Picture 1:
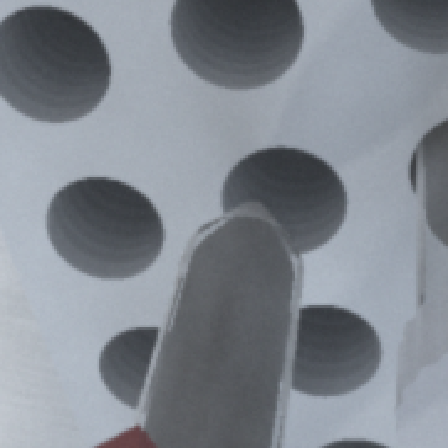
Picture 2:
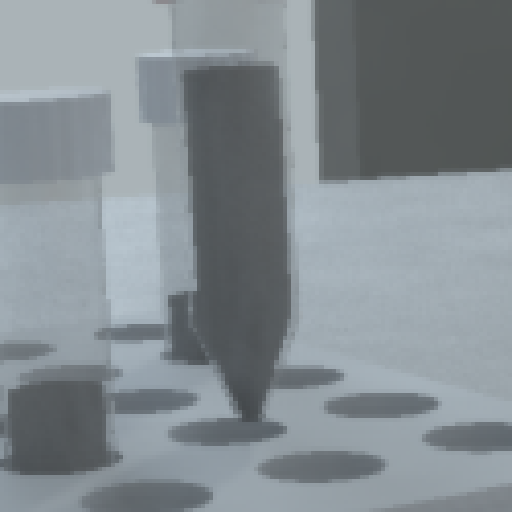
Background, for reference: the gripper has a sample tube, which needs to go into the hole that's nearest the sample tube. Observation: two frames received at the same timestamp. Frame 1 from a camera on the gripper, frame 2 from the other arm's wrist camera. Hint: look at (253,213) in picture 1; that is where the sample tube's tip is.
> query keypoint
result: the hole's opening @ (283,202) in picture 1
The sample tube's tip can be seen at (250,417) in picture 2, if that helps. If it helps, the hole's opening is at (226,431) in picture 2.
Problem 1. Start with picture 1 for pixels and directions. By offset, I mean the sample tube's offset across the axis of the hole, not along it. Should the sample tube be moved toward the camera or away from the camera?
toward the camera

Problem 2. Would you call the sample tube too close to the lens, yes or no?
No

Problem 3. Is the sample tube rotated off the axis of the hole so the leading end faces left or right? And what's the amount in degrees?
left, 1 deg

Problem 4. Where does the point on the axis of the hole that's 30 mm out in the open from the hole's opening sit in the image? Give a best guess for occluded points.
(257,347)

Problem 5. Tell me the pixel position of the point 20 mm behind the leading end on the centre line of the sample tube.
(235,302)

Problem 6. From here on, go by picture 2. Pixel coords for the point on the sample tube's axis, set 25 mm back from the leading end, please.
(240,231)

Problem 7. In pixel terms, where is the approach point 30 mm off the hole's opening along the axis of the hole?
(214,204)

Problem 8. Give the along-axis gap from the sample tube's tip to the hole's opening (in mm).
1.2 mm

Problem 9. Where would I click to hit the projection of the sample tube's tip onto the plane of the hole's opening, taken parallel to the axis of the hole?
(251,426)

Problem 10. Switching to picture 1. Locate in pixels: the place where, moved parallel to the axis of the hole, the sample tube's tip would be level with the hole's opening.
(254,208)
